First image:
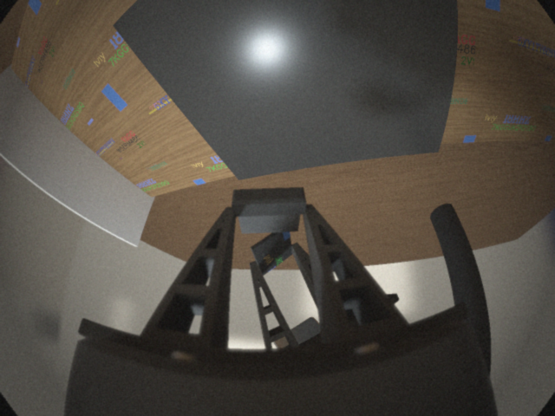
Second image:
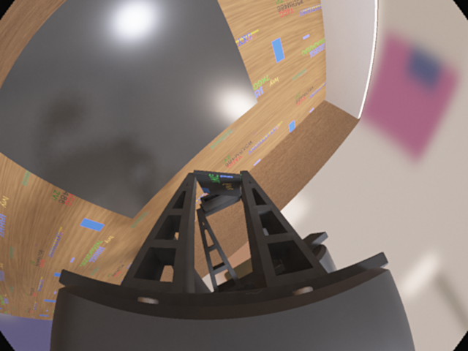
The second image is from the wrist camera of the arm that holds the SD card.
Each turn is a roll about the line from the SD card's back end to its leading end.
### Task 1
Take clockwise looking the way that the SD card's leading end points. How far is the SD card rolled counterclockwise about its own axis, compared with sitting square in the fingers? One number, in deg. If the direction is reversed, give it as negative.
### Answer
-10
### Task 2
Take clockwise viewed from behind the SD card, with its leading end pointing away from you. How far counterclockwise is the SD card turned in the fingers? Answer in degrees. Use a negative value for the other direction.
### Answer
-10
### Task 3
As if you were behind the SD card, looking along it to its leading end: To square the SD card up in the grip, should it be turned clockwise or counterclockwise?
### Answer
Counterclockwise
